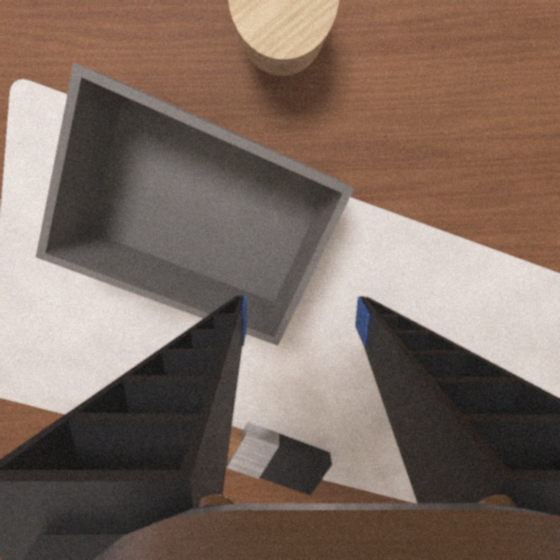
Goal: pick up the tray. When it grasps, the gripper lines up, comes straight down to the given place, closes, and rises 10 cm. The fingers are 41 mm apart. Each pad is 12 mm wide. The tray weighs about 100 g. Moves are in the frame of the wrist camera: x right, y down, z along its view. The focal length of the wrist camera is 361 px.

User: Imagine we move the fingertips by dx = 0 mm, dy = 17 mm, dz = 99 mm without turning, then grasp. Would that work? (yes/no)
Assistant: no

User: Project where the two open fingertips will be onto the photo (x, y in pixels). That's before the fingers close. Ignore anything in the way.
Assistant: (261, 323) and (324, 324)

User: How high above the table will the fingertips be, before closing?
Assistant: 8 mm
